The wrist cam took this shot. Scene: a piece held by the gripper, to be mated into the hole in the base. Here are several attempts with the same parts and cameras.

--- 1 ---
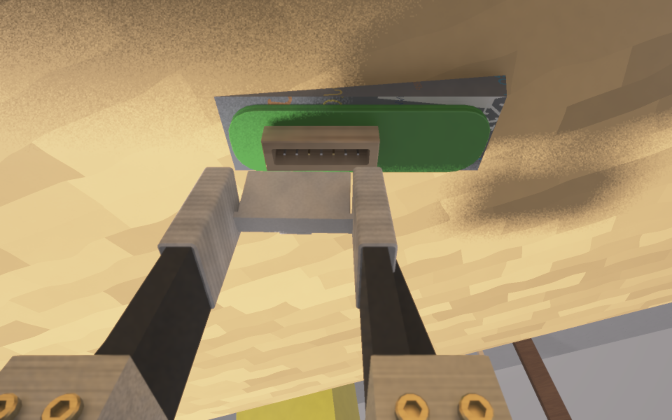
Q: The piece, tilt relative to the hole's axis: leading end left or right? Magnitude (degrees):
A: right, 1.3°

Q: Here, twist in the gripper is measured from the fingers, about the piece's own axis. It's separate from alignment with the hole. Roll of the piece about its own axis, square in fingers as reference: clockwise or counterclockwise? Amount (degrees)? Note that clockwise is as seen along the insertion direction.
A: counterclockwise, 0.8°

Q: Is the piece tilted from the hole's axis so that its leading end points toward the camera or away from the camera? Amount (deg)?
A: toward, 3.7°
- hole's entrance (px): (321, 157)
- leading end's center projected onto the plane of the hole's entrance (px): (302, 156)
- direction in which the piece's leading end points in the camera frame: [0.03, -0.79, 0.61]

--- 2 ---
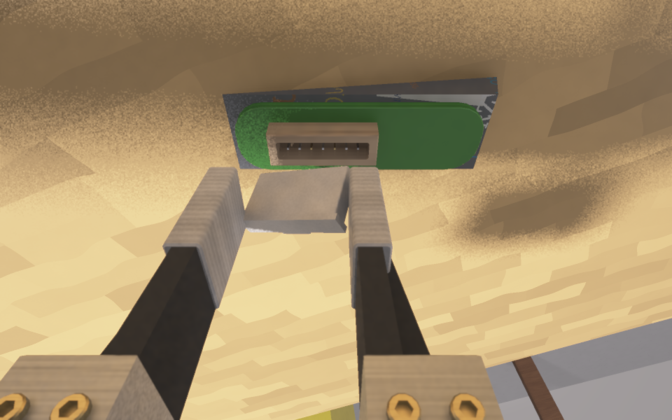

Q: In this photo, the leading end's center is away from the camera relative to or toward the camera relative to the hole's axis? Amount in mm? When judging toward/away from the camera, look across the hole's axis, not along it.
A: toward, 2.1 mm

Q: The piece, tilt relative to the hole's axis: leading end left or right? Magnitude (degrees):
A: right, 11.7°

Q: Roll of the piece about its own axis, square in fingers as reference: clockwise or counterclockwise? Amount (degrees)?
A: counterclockwise, 23.8°

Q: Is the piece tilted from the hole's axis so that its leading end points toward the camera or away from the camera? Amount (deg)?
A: toward, 16.5°
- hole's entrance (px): (322, 151)
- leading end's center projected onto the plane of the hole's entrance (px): (309, 145)
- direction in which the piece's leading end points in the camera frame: [0.23, -0.84, 0.49]

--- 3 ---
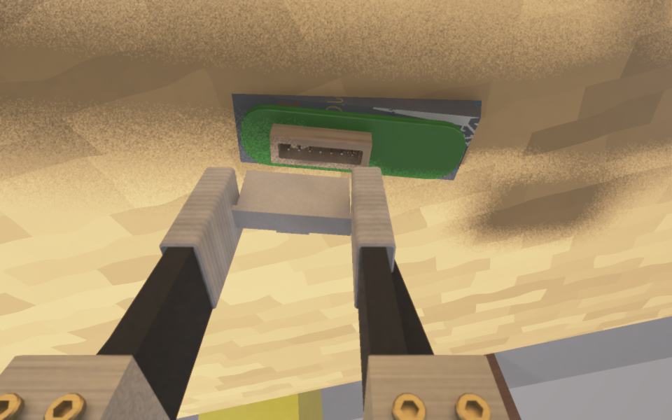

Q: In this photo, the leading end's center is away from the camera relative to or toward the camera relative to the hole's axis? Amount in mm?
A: toward, 8.1 mm

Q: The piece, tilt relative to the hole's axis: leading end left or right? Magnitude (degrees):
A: left, 1.1°

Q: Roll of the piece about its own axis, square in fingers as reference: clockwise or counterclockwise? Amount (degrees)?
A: clockwise, 6.1°

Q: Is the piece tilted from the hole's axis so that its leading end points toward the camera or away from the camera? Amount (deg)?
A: away, 1.7°
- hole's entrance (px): (320, 154)
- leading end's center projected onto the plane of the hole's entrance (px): (305, 134)
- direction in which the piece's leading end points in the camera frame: [0.00, -0.70, 0.71]

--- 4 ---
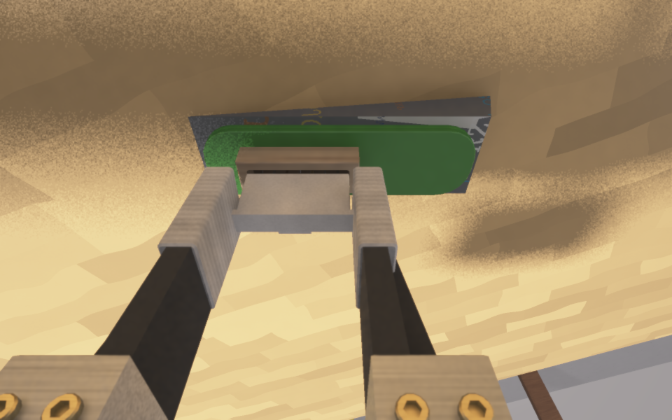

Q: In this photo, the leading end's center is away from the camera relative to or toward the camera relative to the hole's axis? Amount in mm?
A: 0.0 mm

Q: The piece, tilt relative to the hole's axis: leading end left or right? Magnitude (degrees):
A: 0.0°

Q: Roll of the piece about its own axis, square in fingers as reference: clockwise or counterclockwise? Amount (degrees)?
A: 0.0°

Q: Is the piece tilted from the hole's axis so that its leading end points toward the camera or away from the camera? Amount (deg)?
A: 0.0°
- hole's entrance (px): (298, 178)
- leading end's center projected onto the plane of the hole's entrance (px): (298, 178)
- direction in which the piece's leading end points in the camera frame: [0.00, -0.70, 0.71]

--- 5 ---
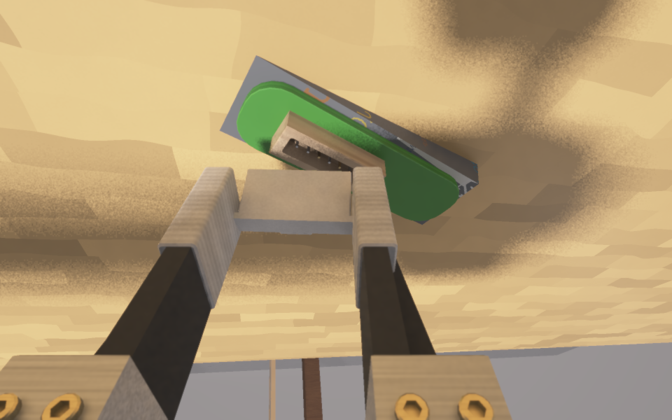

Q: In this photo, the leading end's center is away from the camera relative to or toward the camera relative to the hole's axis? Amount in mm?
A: toward, 2.4 mm

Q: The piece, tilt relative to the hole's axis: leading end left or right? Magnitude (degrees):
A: right, 0.5°

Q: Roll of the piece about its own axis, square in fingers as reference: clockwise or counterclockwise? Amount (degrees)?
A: counterclockwise, 0.2°

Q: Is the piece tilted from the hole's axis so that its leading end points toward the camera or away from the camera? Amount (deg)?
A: toward, 6.9°
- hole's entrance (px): (329, 165)
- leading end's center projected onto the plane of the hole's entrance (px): (302, 158)
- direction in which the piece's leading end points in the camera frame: [0.04, -0.84, 0.54]

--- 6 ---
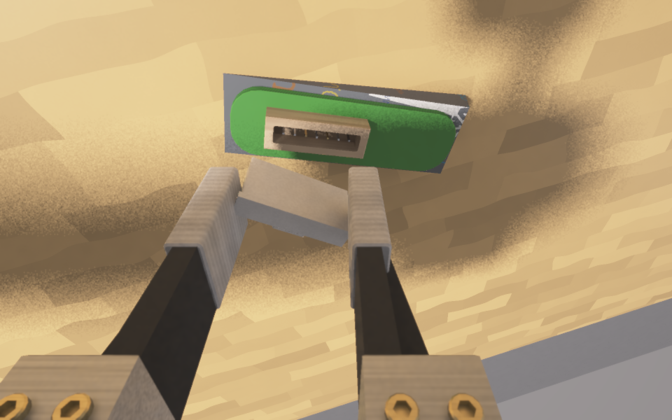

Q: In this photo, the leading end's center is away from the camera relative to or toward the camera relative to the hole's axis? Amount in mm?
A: away, 0.4 mm

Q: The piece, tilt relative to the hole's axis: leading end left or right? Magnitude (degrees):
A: right, 6.0°

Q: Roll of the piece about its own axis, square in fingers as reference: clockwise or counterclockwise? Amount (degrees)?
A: clockwise, 25.3°

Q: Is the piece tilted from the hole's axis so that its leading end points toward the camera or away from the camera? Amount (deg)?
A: toward, 3.7°
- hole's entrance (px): (317, 139)
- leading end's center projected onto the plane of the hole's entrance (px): (297, 141)
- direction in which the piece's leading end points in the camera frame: [0.00, -0.70, 0.71]

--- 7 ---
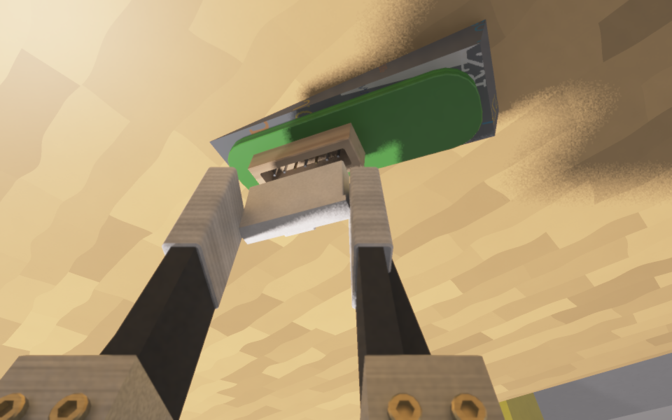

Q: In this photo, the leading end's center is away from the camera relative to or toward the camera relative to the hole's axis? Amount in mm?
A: toward, 2.3 mm

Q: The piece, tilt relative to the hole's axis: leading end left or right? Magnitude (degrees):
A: left, 4.9°

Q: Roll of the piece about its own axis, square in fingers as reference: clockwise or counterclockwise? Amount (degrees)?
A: counterclockwise, 19.9°

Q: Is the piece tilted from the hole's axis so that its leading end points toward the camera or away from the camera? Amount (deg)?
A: away, 3.6°
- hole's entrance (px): (304, 169)
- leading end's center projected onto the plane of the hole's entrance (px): (303, 163)
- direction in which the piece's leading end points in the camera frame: [0.00, -0.70, 0.71]

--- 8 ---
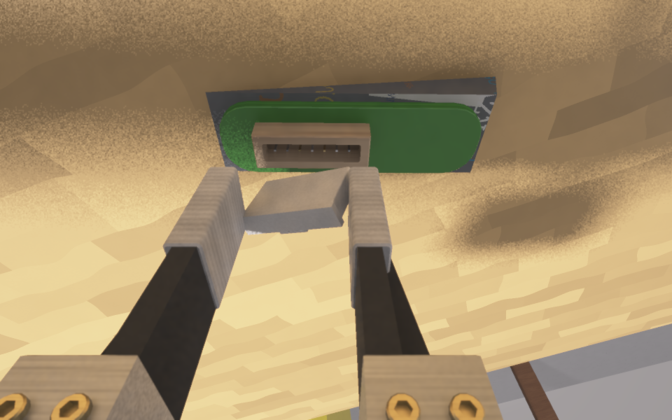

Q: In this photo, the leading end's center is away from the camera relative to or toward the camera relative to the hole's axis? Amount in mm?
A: away, 3.3 mm

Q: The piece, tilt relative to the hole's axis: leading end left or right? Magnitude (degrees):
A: right, 18.0°

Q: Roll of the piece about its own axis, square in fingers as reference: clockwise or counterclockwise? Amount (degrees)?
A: counterclockwise, 24.5°

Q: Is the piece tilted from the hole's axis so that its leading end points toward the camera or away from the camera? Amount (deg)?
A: toward, 2.4°
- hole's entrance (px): (311, 153)
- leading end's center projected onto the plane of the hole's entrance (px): (311, 161)
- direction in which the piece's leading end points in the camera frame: [0.31, -0.67, 0.68]
